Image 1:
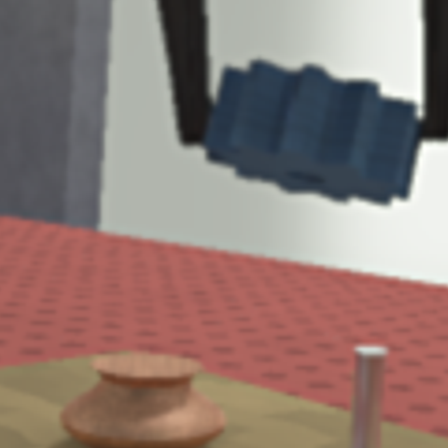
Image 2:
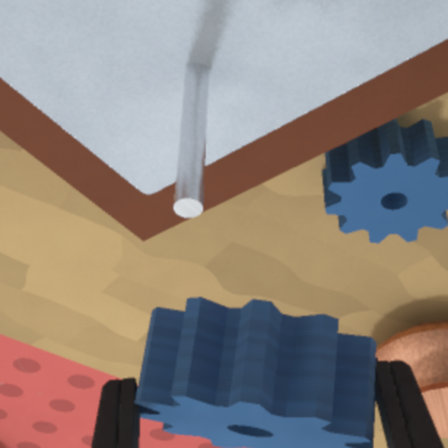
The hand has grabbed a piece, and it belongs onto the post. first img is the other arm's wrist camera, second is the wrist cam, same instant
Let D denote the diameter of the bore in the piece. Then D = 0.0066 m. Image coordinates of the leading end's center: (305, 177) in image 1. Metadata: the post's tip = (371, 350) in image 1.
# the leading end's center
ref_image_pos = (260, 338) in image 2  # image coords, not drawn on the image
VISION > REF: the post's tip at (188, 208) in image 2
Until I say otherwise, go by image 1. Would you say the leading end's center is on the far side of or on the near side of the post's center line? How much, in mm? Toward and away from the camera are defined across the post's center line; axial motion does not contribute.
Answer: near side, 0.5 mm

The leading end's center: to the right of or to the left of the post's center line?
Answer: left

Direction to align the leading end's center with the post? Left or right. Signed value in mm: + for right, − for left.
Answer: 12.5

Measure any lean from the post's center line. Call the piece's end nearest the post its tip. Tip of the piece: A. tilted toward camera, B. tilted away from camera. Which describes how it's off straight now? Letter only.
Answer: A

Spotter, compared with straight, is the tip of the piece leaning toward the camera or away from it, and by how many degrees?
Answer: Toward the camera, 15°
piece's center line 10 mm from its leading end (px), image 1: (318, 118)
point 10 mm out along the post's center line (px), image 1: (375, 288)
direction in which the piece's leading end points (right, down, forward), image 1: [-0.21, 0.96, -0.20]
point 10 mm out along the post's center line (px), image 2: (185, 253)
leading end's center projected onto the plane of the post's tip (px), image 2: (259, 202)
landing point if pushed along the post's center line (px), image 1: (294, 345)
